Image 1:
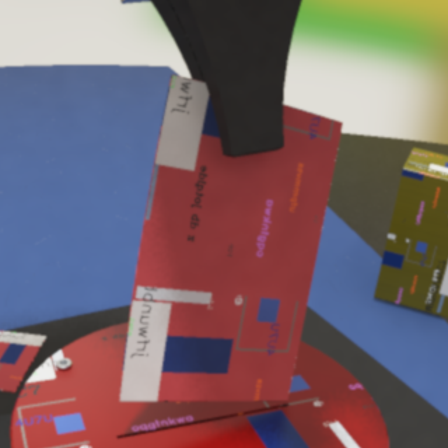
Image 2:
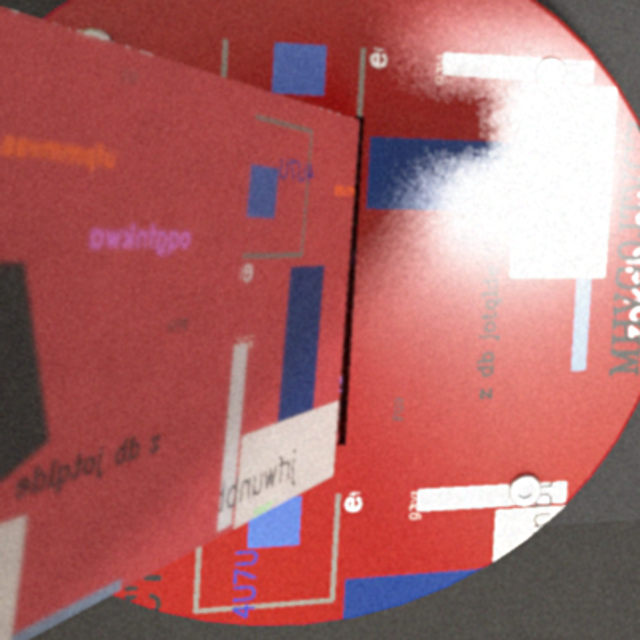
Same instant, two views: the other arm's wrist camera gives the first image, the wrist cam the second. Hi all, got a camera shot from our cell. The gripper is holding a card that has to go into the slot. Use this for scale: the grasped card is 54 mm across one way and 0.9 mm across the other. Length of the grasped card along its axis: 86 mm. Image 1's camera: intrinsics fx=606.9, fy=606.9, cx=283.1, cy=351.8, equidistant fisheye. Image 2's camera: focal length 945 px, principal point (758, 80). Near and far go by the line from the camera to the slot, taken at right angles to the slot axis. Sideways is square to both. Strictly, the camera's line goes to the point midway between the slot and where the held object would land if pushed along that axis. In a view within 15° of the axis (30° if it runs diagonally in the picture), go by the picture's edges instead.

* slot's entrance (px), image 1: (206, 420)
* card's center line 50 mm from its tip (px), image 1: (239, 227)
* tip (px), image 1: (208, 401)
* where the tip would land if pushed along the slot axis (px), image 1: (207, 420)
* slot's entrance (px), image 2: (351, 281)
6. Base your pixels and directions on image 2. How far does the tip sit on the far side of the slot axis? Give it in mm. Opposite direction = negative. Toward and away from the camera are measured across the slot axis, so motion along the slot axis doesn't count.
0
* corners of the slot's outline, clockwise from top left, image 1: (119, 435), (284, 403), (286, 406), (121, 438)
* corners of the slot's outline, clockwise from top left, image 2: (355, 121), (364, 122), (346, 439), (337, 439)
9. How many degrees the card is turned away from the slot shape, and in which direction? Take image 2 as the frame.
2° counterclockwise
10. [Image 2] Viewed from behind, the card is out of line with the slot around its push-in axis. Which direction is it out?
Counterclockwise
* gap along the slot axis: 7 mm
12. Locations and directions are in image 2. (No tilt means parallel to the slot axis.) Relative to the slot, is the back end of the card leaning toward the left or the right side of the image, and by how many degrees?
Toward the left side, 19 degrees
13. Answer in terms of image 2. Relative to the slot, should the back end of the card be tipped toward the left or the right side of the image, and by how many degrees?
Toward the right side, 19 degrees
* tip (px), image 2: (344, 292)
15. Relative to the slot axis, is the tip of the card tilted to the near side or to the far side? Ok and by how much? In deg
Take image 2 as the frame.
far side, 3°
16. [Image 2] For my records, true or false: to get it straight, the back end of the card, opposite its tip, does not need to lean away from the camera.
False
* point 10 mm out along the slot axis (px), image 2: (341, 297)
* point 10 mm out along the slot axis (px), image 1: (209, 393)
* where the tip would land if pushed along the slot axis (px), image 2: (351, 280)
